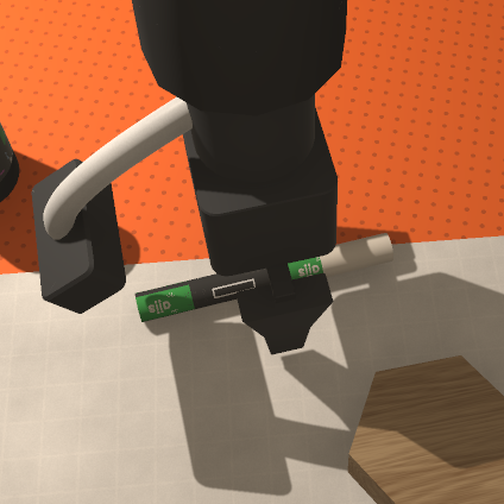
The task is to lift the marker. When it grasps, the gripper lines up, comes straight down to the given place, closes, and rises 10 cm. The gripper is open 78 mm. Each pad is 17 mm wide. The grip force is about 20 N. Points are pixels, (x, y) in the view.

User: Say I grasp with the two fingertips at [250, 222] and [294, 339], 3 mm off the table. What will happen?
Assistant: It's held firmly, and lifts cleanly.
